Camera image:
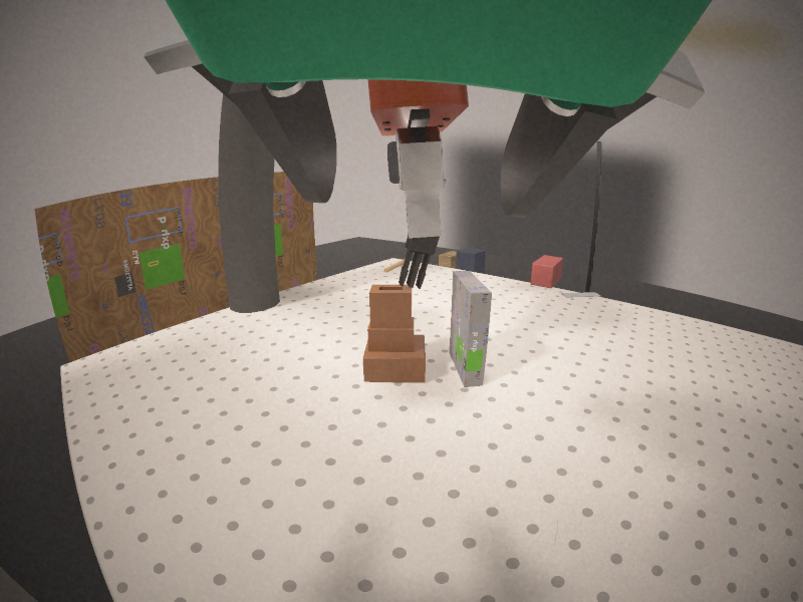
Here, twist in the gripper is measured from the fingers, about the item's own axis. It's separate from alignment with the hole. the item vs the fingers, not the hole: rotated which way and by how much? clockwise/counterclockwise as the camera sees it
counterclockwise, 16°
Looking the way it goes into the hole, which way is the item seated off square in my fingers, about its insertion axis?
Counterclockwise
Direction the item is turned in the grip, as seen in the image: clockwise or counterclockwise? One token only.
counterclockwise
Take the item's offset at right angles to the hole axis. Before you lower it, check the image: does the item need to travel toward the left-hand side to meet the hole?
Yes
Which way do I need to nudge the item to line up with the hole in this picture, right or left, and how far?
Left, 13.7 mm
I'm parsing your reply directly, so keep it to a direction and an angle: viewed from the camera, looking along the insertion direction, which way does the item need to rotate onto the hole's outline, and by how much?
clockwise 18°
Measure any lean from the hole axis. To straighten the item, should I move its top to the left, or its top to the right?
Top to the left
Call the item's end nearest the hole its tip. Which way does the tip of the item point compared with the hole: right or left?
Left
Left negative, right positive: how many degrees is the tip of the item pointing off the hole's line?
-15°
